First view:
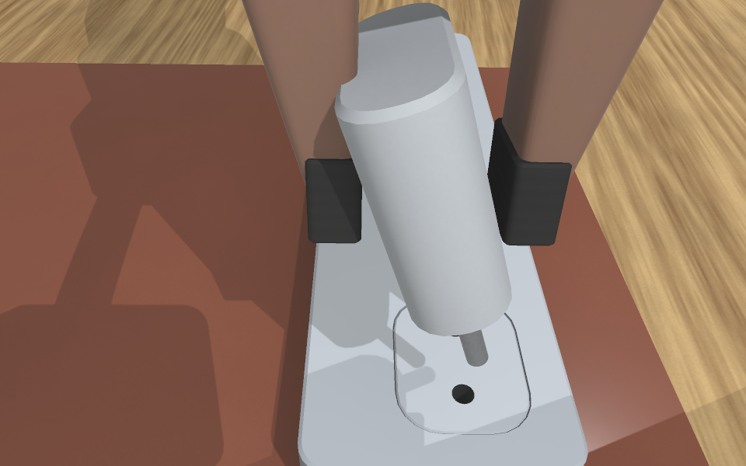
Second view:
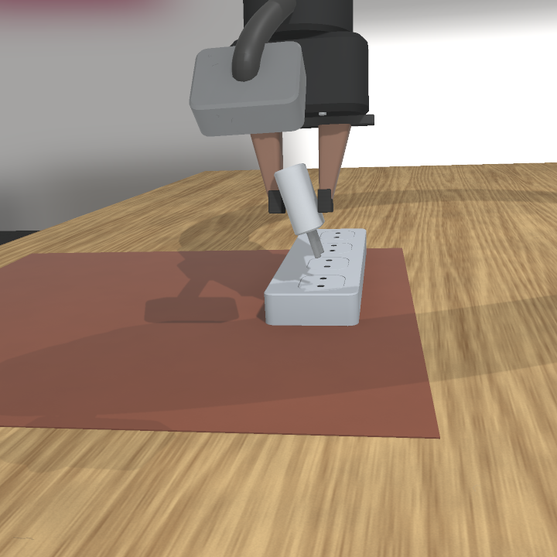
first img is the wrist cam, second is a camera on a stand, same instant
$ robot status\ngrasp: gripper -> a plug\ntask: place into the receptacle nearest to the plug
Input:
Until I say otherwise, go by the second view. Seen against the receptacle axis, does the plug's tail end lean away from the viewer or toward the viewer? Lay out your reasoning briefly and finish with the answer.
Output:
If it were straight, the plug would be seen about 76° from end-on
It's seen about 83° from end-on
Its tail end leans 83 - 76 = 7° away from the viewer, so its bottom points toward the viewer
Final answer: away

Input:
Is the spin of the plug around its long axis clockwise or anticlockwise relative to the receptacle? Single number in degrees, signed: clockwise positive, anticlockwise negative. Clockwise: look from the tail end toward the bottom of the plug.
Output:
0

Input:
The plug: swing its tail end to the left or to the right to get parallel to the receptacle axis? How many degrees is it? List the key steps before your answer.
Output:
Bottom at (320, 255)
50 mm back along its center line: (295, 185)
If it were straight, that would be at (317, 181)
The difference has a component of 22.5 px to the left
At about 1.51 px/mm, that's 22.5 / 1.51 = 14.9 mm
Its tail end leans asin(14.9 / 50) = 17° that way, so its bottom points to the right
Final answer: right, 17 degrees

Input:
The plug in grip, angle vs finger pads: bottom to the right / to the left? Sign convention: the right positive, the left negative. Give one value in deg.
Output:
18

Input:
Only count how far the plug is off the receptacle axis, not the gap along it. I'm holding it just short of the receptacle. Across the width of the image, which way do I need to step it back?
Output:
To the right.

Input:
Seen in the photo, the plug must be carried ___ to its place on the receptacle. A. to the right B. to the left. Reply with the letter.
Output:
A

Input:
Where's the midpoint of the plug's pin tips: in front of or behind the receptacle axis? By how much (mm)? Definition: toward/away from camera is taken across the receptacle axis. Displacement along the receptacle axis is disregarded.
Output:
in front, 5.5 mm

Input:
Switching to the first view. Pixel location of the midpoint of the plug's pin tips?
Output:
(471, 324)

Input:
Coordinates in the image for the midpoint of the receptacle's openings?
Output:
(458, 359)

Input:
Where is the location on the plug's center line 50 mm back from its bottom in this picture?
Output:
(414, 119)

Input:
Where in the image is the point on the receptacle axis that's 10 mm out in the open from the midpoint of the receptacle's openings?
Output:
(463, 333)

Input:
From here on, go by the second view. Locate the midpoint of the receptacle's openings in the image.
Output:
(322, 282)

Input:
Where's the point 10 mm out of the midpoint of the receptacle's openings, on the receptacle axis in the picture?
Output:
(321, 268)

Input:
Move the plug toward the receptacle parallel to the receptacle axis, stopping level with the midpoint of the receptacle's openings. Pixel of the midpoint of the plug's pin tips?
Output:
(320, 284)

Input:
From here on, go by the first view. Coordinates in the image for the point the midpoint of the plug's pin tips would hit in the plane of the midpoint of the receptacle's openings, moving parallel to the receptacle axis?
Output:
(460, 379)

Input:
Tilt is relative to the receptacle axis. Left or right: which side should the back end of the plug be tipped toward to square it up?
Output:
Right

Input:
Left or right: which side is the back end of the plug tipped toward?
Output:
Left
